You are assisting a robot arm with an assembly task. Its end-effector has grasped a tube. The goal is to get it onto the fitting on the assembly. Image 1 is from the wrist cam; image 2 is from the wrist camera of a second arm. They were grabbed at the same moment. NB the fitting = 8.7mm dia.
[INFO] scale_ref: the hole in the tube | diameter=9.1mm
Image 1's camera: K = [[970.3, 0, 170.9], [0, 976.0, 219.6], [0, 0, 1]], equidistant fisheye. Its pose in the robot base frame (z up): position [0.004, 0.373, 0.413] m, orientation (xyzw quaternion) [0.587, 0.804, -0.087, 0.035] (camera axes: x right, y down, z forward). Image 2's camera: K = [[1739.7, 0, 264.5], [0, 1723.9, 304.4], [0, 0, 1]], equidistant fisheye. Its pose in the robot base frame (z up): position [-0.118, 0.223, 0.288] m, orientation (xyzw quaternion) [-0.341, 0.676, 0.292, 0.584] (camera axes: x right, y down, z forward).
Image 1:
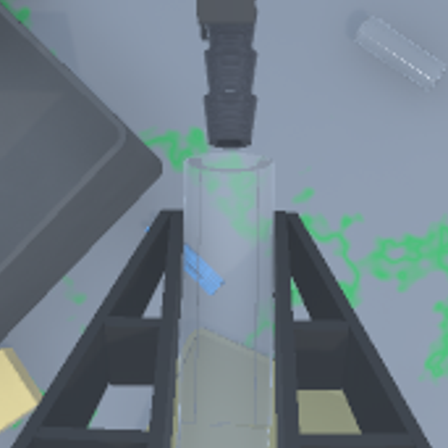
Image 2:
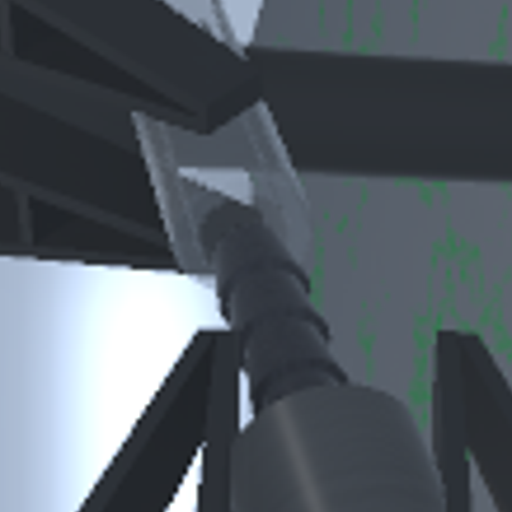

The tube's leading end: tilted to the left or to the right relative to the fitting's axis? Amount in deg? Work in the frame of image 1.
0°

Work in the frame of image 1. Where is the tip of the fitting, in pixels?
[229, 142]

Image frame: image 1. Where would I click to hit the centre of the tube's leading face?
[229, 162]

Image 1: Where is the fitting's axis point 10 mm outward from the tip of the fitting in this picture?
[228, 206]

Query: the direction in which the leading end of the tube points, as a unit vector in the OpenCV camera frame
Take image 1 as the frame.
[0.03, -0.98, 0.19]

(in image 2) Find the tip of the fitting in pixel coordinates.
[249, 253]

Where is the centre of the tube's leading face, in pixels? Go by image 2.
[243, 235]

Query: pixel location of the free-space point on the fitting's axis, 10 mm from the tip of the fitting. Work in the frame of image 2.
[229, 197]

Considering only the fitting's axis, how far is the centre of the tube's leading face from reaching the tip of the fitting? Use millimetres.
3.0 mm

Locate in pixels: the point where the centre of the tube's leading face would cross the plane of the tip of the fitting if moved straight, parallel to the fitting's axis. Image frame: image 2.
[249, 253]

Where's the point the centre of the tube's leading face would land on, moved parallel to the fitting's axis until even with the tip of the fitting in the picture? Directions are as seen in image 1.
[229, 143]
